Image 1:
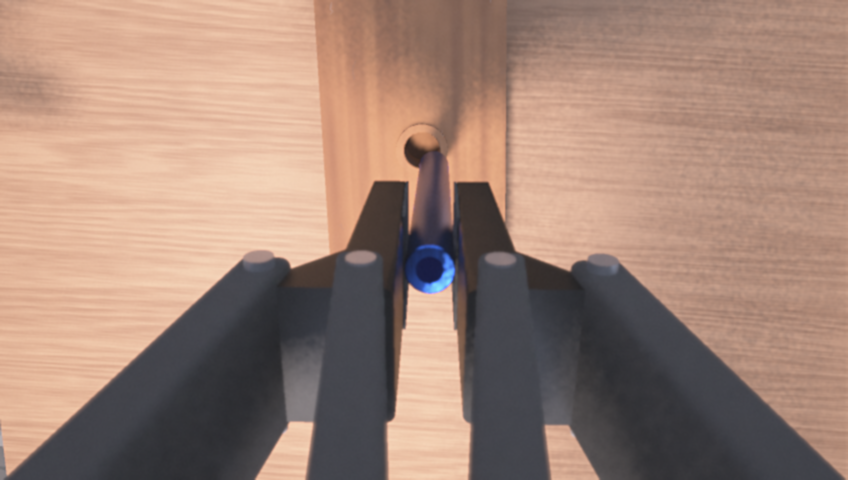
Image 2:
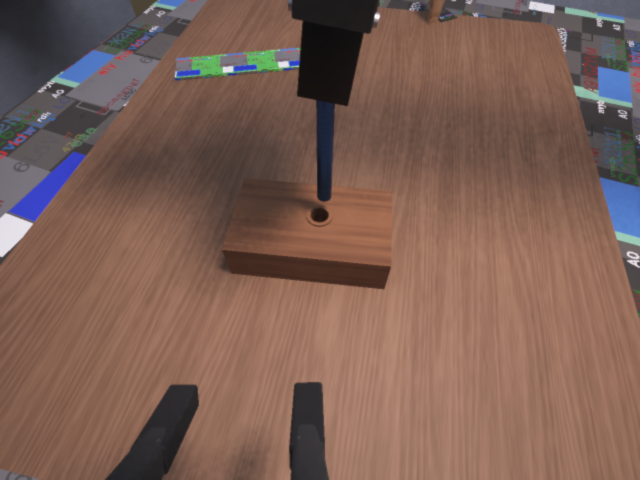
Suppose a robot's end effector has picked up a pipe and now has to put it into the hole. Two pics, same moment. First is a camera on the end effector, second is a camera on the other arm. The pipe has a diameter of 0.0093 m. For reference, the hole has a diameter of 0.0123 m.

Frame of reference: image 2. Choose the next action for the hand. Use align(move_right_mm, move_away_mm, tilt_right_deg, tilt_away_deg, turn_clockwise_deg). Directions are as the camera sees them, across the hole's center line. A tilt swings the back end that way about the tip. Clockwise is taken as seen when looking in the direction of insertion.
align(-3.0, -3.8, 0, 1, 0)
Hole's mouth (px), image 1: x=421, y=150
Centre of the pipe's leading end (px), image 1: x=434, y=165
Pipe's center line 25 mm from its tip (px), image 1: x=433, y=181
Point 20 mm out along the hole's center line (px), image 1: x=421, y=160
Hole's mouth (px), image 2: x=319, y=214
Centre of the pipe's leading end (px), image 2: x=324, y=196
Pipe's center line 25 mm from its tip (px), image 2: x=324, y=168
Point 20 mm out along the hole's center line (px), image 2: x=319, y=195
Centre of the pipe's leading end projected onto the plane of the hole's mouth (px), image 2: x=324, y=210
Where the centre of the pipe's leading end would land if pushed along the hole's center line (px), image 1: x=434, y=157
